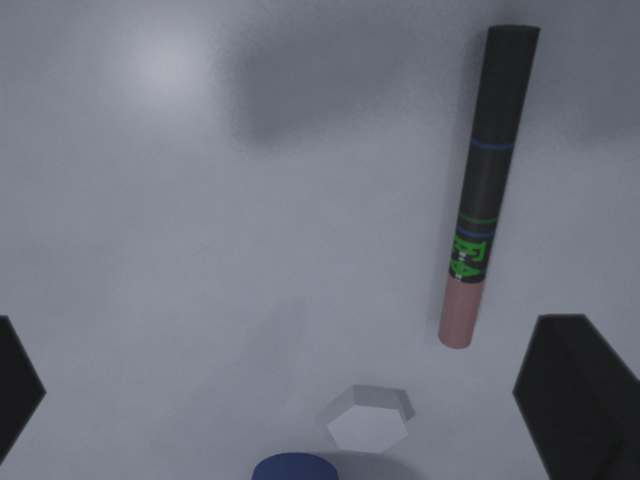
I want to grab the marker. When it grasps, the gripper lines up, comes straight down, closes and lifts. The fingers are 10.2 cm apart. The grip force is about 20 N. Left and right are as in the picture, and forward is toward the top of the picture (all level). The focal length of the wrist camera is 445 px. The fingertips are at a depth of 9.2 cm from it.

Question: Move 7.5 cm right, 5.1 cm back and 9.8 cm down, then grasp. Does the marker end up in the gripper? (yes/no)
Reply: yes

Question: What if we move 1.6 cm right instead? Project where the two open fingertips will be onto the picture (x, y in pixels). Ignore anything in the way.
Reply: (106, 356) and (602, 356)

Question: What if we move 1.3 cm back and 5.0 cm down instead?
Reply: (130, 266) and (453, 265)

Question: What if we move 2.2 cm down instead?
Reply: (78, 288) and (489, 288)

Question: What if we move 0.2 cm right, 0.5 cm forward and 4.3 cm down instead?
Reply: (116, 225) and (478, 224)

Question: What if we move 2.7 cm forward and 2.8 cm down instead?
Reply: (55, 181) and (506, 180)
